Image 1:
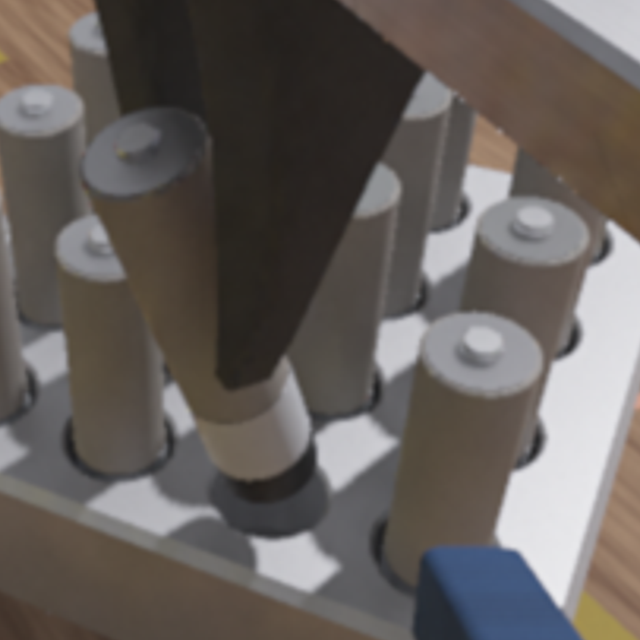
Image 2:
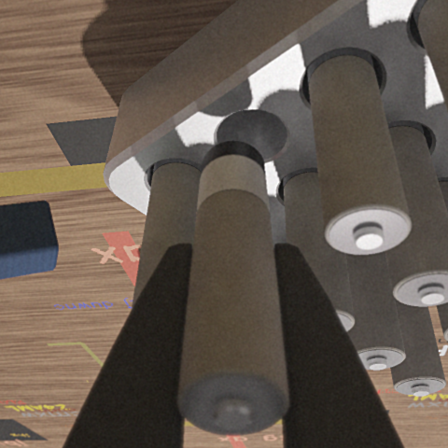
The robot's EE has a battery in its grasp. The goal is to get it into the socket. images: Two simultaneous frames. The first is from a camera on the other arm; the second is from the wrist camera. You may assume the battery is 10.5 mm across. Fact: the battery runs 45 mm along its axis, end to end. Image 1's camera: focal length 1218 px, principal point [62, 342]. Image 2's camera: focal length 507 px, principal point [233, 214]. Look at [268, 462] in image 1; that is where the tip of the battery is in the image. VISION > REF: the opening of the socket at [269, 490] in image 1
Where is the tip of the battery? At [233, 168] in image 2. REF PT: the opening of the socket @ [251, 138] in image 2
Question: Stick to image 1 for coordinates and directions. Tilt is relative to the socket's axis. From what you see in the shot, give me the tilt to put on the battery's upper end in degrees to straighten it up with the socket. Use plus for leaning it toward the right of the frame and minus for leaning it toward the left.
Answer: 14.8°

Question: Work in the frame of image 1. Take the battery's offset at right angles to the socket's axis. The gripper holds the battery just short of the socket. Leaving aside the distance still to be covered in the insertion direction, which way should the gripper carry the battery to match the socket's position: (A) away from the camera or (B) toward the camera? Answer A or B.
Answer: A

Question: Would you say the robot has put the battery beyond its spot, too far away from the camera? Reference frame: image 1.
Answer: No

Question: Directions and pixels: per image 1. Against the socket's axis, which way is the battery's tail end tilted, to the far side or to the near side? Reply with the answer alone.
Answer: Near side
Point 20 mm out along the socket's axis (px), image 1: [277, 361]
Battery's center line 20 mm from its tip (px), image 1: [219, 342]
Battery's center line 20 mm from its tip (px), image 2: [233, 245]
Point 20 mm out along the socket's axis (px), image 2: [251, 229]
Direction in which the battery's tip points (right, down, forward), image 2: [0.00, -0.58, 0.81]
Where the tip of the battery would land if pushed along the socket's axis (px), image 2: [234, 130]
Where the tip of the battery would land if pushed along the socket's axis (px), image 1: [265, 516]
